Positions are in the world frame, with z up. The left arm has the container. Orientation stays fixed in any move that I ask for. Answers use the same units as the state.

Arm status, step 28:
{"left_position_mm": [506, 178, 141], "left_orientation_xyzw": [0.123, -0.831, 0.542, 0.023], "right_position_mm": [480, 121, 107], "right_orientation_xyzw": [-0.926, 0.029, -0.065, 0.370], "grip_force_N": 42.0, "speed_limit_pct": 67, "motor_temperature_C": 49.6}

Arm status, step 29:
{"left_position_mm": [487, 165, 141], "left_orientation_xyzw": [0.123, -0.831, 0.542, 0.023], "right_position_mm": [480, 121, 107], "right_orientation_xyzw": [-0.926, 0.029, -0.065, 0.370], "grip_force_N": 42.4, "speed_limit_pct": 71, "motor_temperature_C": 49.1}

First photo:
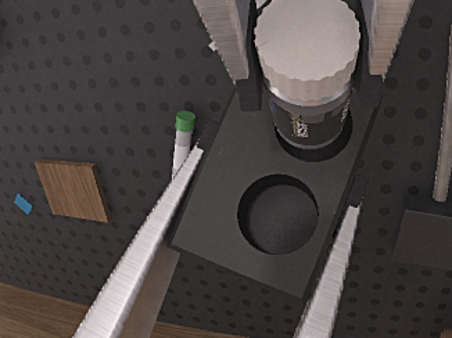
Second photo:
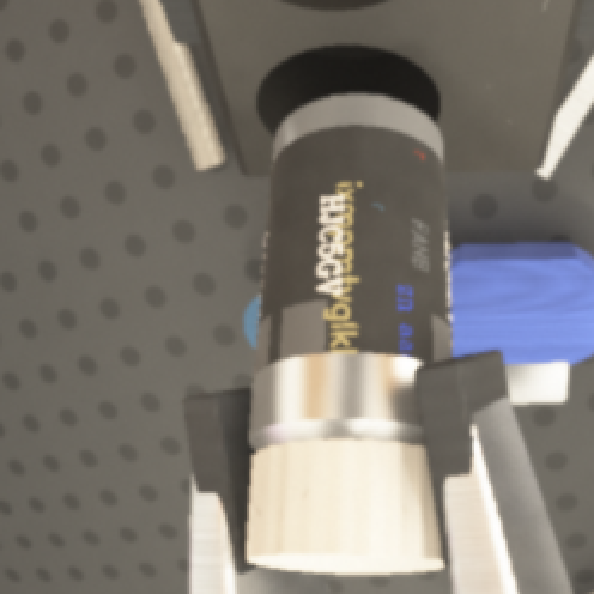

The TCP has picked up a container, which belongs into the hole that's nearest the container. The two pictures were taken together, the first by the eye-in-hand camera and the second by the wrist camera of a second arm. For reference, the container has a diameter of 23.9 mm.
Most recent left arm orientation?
[0.123, -0.831, 0.542, 0.023]
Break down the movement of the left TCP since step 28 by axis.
[-19, -13, 0]
